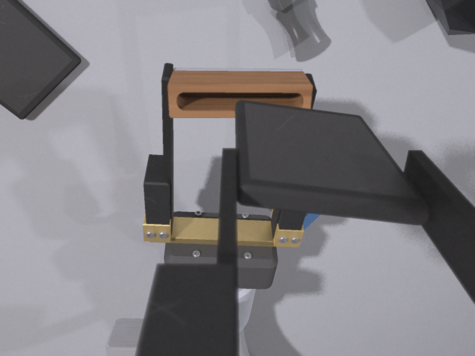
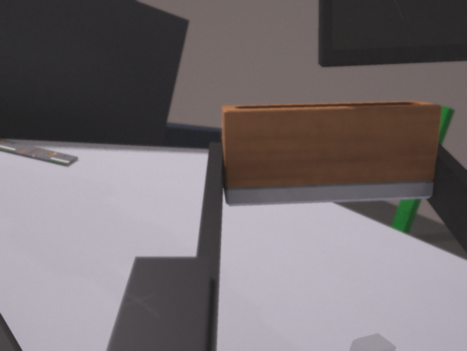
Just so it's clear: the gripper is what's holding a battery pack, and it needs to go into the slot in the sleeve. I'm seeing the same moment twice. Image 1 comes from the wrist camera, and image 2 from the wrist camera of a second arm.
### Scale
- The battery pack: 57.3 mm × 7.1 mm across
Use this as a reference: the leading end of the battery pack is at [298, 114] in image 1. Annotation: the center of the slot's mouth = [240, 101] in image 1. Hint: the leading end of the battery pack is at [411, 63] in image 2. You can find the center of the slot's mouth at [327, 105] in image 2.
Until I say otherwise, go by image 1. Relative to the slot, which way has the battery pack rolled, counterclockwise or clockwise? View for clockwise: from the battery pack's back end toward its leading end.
Clockwise
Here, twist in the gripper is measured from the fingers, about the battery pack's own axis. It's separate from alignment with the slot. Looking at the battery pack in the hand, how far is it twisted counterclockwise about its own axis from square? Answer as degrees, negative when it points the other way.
-7
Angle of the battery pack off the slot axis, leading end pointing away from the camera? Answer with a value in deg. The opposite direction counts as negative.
1
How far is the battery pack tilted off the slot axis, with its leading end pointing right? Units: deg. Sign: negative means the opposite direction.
1
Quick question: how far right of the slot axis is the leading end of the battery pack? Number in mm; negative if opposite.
23.8
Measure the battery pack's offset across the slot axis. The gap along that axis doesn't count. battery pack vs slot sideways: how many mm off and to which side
23.8 mm, right
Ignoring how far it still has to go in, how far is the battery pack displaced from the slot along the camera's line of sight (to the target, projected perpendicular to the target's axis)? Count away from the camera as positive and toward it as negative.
+9.4 mm
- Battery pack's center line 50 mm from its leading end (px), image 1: [318, 164]
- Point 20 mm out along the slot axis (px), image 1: [242, 117]
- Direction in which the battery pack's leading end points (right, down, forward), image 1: [-0.01, -0.47, 0.88]
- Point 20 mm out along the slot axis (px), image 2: [330, 39]
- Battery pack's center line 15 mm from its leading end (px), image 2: [414, 11]
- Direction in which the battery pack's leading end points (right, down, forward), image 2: [0.04, 0.97, 0.25]
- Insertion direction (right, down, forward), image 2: [0.02, 0.97, 0.26]
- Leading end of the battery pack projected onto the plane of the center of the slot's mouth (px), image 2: [408, 103]
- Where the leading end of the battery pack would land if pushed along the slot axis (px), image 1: [294, 104]
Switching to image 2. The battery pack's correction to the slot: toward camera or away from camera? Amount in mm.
Toward camera, 8.0 mm.
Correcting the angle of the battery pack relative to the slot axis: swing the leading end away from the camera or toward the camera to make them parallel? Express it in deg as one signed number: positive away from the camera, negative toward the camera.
0
